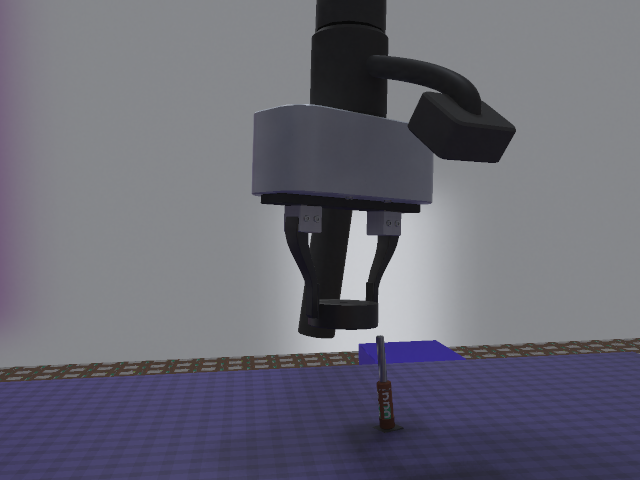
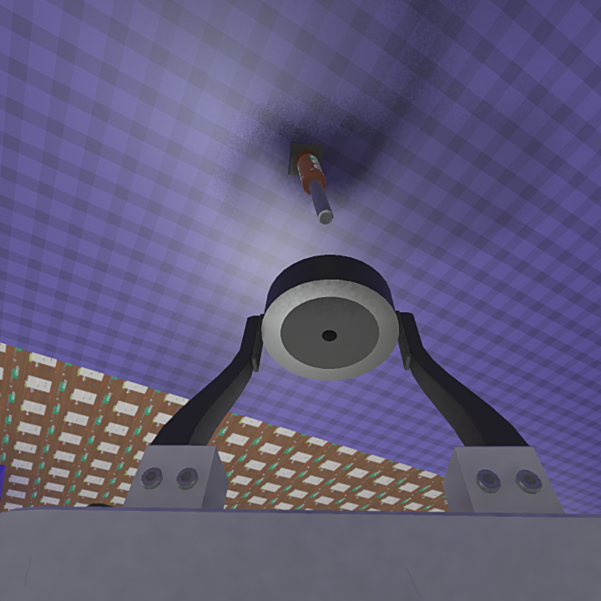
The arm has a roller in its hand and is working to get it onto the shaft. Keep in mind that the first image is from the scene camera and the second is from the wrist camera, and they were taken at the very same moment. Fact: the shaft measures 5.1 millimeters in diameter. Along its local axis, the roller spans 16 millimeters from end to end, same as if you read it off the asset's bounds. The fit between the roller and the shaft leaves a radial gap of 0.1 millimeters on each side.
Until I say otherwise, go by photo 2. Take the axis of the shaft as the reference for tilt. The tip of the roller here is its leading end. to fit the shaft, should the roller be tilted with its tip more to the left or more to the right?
left
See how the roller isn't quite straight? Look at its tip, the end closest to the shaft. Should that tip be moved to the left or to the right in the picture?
Left
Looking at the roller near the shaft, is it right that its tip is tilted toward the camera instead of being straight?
No
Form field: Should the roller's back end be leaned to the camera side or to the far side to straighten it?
The back end should be leaned 2.4° to the far side.
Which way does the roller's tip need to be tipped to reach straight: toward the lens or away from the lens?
Toward the lens, by 2.4°.
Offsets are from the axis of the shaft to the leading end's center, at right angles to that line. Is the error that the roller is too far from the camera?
Yes
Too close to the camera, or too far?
Too far.
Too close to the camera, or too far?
Too far.
